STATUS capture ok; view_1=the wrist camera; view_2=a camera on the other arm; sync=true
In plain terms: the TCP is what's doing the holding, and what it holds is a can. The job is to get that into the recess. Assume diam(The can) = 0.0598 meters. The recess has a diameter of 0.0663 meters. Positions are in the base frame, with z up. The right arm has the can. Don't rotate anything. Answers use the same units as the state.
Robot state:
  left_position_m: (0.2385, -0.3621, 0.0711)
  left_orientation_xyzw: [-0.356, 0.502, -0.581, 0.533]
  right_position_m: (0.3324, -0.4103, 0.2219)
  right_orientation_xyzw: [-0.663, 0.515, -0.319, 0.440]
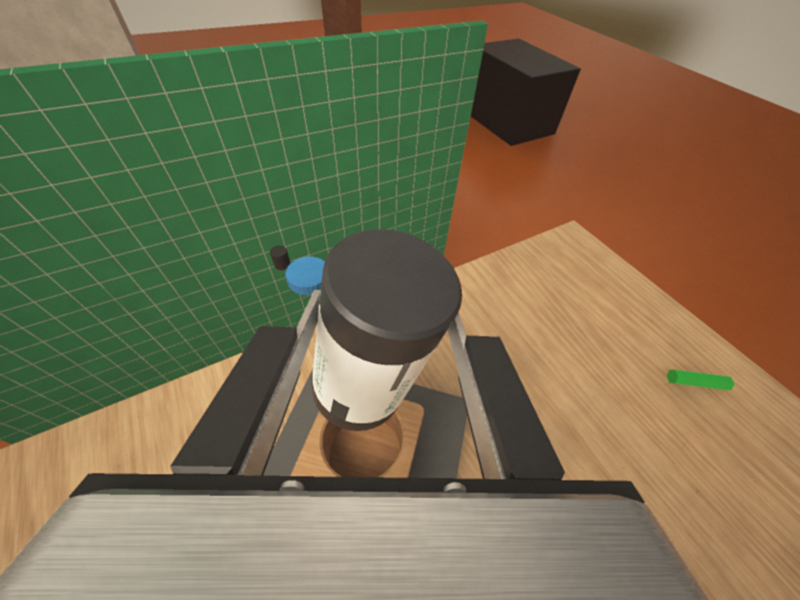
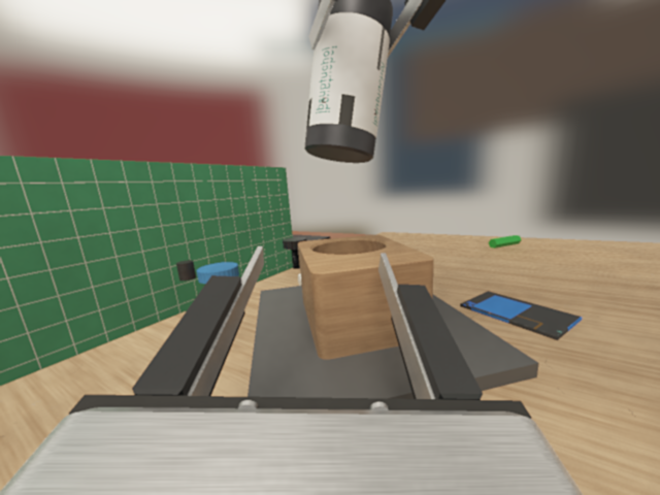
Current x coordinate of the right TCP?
0.3324
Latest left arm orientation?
[-0.356, 0.502, -0.581, 0.533]
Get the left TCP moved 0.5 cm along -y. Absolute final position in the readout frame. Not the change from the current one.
(0.2385, -0.3671, 0.0711)
